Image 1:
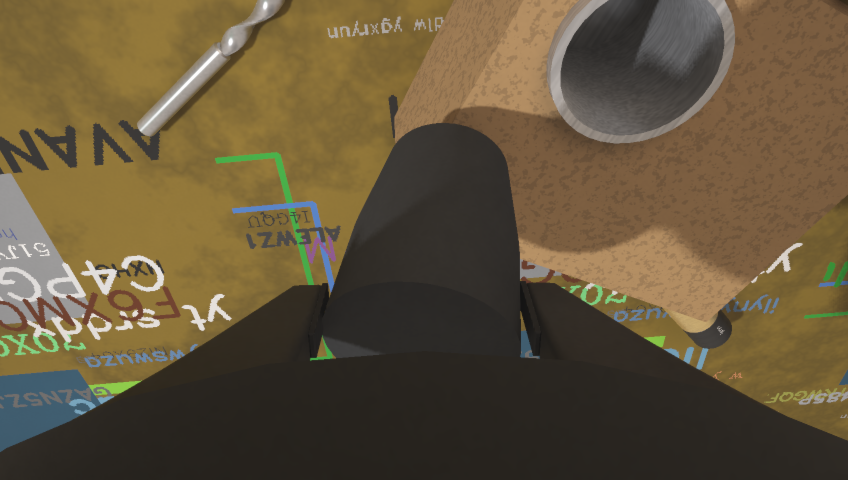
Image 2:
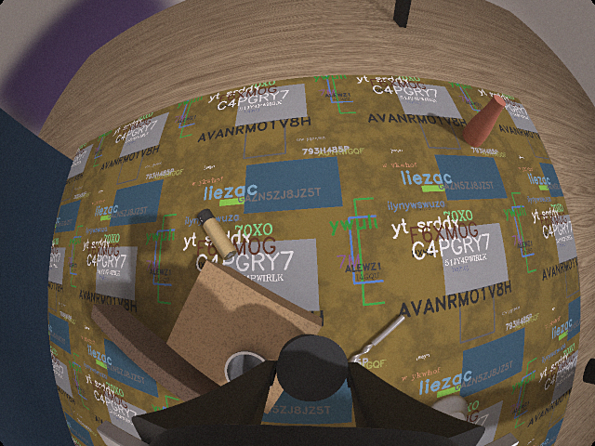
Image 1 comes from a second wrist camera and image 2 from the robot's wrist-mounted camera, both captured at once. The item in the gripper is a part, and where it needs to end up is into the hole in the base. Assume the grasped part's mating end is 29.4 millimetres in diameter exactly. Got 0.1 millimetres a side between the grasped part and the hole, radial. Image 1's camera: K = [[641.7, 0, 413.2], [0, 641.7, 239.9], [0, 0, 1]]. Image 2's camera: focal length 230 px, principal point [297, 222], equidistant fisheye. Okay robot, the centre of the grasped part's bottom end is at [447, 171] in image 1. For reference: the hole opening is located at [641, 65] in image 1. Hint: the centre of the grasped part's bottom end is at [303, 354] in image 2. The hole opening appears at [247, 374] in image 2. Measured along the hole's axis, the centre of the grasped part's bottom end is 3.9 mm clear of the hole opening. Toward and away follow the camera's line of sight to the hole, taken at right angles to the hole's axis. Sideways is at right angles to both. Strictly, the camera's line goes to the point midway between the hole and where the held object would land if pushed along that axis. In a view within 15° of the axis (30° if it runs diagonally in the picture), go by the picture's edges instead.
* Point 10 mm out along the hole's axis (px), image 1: [659, 91]
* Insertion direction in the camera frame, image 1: [-0.04, -0.65, 0.76]
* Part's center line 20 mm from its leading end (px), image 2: [307, 361]
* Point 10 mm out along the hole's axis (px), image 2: [242, 379]
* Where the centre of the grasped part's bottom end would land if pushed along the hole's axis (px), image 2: [303, 353]
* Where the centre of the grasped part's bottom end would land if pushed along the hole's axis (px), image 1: [446, 160]
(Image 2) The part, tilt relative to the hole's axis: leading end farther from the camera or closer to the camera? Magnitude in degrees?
12° farther
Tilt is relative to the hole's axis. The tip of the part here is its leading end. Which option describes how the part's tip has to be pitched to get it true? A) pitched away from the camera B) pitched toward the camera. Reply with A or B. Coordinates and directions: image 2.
B
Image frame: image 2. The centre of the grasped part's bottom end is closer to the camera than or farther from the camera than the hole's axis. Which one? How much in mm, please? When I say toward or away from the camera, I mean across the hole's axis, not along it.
34.4 mm closer
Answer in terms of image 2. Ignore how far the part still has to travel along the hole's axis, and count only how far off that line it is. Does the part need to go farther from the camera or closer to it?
Farther from the camera, by 34.4 mm.
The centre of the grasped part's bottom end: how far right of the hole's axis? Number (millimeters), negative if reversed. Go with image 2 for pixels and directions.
21.2
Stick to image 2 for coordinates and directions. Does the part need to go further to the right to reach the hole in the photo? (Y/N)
N
